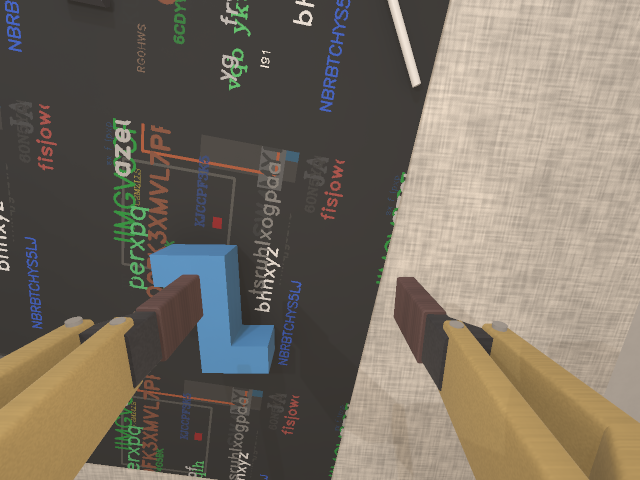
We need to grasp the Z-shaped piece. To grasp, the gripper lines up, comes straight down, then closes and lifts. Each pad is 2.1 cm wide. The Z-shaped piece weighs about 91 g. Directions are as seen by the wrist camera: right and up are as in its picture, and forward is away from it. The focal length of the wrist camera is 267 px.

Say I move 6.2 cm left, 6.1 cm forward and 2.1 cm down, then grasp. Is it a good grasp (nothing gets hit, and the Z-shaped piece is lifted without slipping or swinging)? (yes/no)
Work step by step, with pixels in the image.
Open fingertips: (155, 307) and (291, 308)
Their height above the table: 1.7 cm
Way in: clear.
The fingers overlap it by 1.2 cm from their tips.
Width at the pads: 2.3 cm
Once gripped, the pads press on it head-on.
Weight: about 91 g
Center of mass: (219, 307), 0.1 cm horizontally from the middle of where it's gripped
The pads can hold that.
Answer: yes
